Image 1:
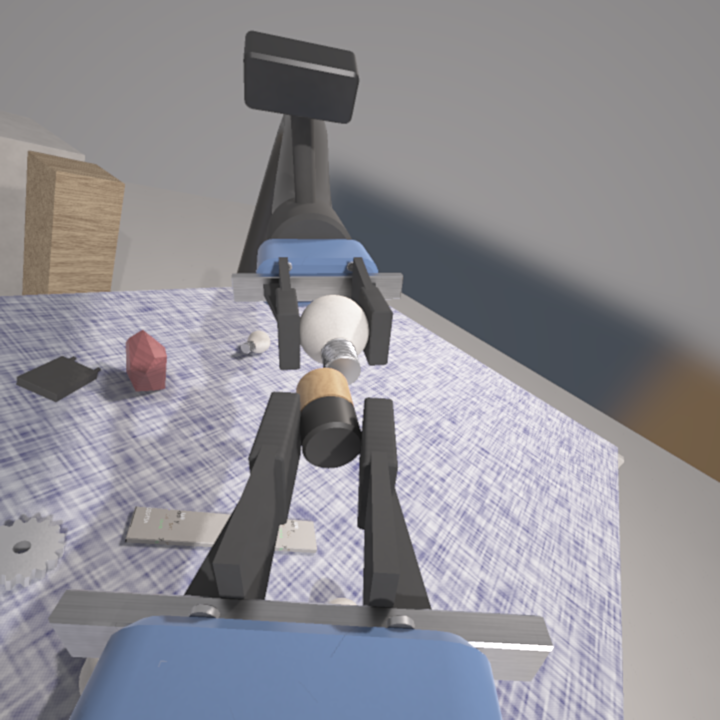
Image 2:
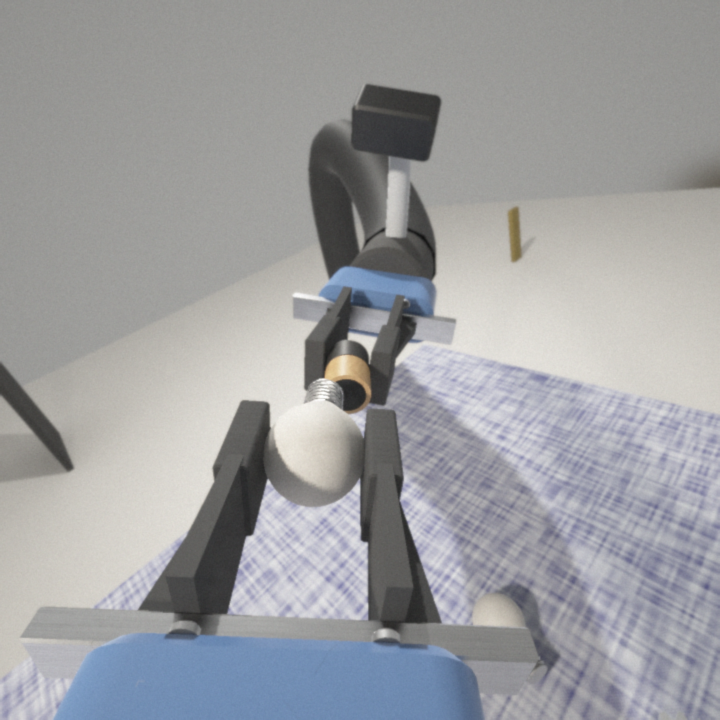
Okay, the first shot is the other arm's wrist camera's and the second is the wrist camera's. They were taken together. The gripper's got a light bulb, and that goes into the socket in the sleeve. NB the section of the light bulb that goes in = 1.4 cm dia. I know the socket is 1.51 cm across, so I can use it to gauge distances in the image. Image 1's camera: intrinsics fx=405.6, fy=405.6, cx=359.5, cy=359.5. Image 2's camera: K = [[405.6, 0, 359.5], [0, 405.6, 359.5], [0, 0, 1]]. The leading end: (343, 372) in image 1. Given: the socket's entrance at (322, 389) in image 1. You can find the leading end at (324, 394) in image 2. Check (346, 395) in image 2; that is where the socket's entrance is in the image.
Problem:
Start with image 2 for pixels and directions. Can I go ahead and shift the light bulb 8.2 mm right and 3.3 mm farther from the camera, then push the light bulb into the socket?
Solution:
Yes. It's already straight, so go ahead.
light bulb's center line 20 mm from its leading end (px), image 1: (336, 344)
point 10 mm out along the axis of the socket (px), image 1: (319, 374)
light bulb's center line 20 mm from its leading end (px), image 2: (319, 428)
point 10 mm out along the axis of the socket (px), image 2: (346, 411)
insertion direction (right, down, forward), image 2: [0.00, -0.50, 0.87]
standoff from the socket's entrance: 5.2 mm
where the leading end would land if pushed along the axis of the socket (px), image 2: (325, 386)
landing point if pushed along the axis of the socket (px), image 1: (345, 380)
